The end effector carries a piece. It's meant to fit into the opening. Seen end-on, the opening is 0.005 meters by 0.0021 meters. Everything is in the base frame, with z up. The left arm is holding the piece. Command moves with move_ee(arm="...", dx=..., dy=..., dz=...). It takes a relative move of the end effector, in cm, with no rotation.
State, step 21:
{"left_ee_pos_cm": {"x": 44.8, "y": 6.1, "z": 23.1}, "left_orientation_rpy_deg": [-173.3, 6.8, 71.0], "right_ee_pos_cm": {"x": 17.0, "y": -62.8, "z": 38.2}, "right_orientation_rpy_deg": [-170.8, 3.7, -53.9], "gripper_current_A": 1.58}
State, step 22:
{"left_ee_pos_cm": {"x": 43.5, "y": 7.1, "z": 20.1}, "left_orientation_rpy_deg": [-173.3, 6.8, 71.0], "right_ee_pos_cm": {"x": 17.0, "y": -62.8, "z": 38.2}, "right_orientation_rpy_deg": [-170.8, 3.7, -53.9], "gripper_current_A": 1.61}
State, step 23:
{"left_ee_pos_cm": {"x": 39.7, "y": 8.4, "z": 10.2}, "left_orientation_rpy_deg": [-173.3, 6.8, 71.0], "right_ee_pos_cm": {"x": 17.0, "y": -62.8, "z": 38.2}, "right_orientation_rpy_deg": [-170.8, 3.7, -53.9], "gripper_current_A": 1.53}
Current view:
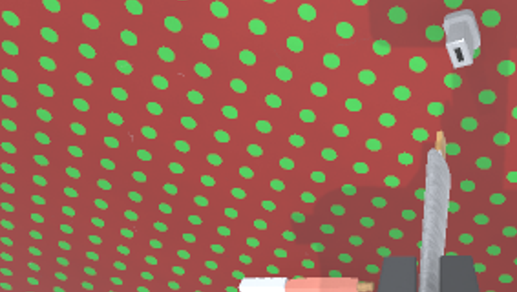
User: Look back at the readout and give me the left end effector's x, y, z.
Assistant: {"x": 39.7, "y": 8.4, "z": 10.2}

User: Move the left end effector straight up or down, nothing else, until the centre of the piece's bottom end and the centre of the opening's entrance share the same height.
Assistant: move_ee(arm="left", dx=0.0, dy=0.0, dz=-3.7)

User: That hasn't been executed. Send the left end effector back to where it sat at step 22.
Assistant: move_ee(arm="left", dx=3.8, dy=-1.3, dz=9.9)

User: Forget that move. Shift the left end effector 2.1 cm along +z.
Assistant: move_ee(arm="left", dx=0.0, dy=0.0, dz=2.1)
